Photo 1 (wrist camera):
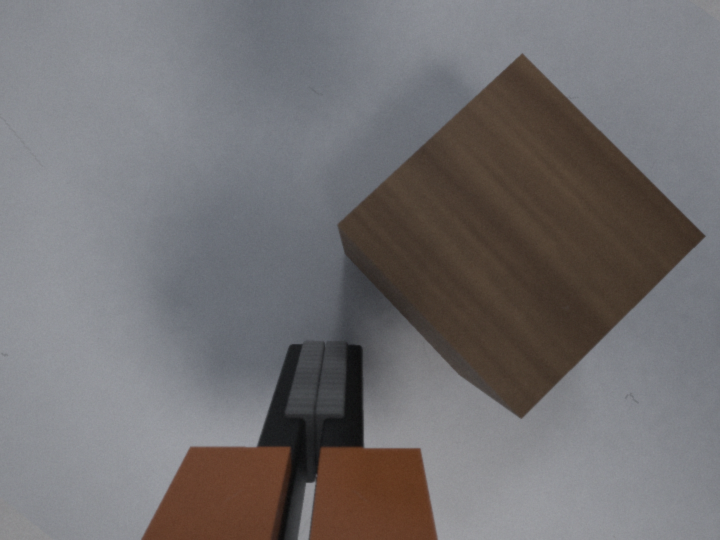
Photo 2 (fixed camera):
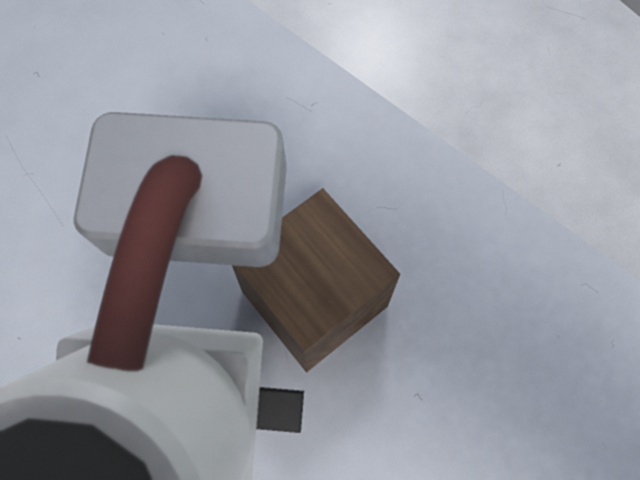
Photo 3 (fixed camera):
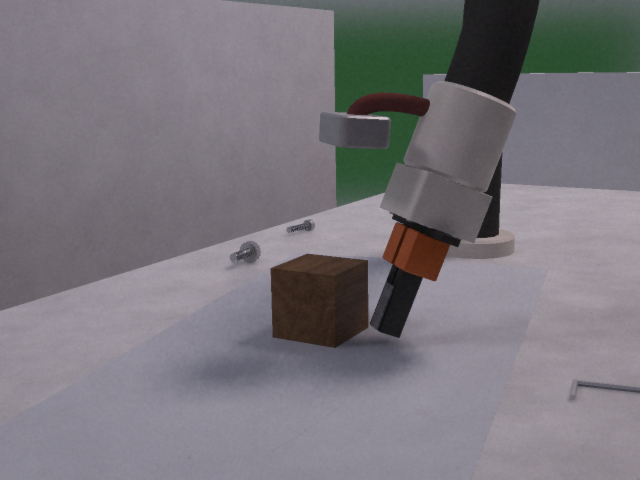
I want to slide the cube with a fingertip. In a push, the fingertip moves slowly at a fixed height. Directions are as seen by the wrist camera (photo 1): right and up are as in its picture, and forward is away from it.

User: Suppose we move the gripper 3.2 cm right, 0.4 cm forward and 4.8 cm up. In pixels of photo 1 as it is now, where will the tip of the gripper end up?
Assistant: (422, 223)

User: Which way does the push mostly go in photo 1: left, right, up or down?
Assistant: up

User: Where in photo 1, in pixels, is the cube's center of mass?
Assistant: (484, 247)

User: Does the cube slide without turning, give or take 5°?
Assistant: No

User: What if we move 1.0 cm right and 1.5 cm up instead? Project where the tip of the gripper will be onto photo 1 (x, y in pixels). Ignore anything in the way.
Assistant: (357, 324)

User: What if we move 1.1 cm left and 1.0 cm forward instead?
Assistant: (296, 363)
